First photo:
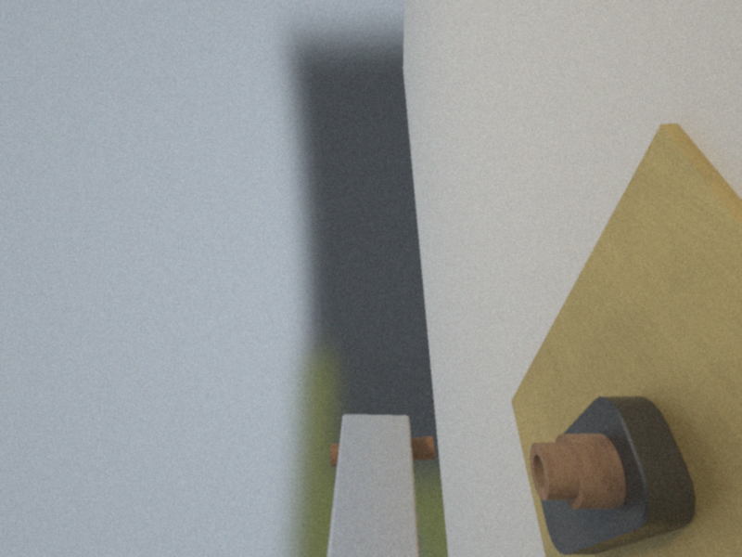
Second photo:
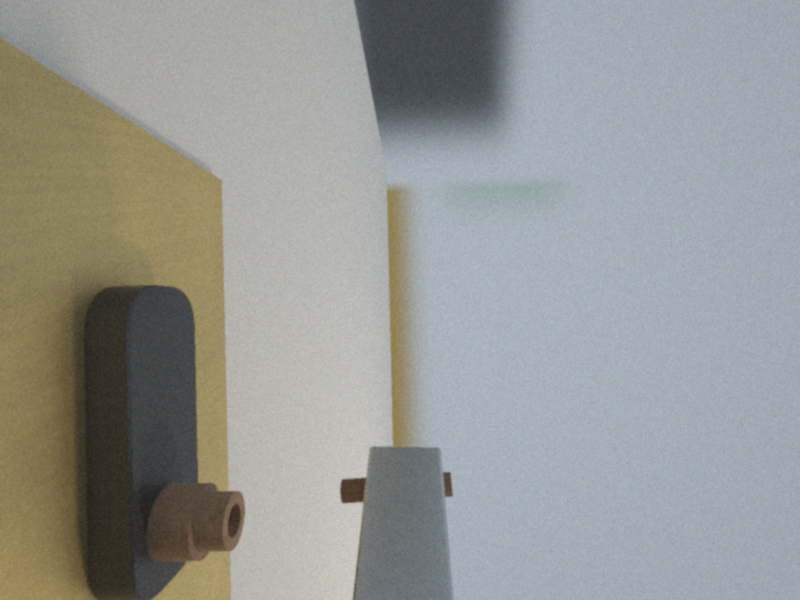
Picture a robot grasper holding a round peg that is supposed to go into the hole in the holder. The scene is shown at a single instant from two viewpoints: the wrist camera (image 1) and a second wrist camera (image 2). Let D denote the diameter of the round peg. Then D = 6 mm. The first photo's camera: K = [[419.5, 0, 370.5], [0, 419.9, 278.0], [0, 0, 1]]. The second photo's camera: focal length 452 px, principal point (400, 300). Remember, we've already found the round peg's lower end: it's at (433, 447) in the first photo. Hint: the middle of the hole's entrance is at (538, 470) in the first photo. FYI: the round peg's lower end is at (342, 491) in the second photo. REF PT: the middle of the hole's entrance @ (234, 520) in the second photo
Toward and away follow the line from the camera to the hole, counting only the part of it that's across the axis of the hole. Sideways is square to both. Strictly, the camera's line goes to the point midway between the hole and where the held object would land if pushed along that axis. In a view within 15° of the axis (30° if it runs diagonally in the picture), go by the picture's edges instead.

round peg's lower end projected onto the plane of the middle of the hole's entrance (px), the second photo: (245, 492)
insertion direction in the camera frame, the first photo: [1.00, -0.03, -0.03]
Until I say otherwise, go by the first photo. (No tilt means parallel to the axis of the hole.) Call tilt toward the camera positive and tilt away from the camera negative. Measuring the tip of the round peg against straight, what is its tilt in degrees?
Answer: +3°
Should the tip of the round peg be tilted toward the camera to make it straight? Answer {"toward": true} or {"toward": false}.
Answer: {"toward": false}
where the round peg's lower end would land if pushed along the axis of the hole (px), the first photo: (528, 445)
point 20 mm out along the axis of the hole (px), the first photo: (461, 472)
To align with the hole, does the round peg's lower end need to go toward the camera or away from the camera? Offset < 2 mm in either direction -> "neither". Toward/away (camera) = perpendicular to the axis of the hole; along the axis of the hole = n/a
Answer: toward
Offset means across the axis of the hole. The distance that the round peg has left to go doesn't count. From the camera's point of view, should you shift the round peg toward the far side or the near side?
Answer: The near side
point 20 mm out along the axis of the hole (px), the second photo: (313, 519)
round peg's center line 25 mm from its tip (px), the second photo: (436, 485)
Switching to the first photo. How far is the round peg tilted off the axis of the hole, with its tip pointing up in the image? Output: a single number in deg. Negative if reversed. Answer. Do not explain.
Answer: 3
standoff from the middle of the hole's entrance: 26.2 mm
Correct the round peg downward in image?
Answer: Yes
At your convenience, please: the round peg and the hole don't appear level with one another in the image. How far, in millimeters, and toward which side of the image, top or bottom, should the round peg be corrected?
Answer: Toward the bottom, 6.2 mm
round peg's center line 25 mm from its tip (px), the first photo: (345, 454)
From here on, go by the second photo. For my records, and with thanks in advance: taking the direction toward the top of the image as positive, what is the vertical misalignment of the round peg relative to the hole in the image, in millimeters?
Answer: +6.6 mm
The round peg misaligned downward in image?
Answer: No
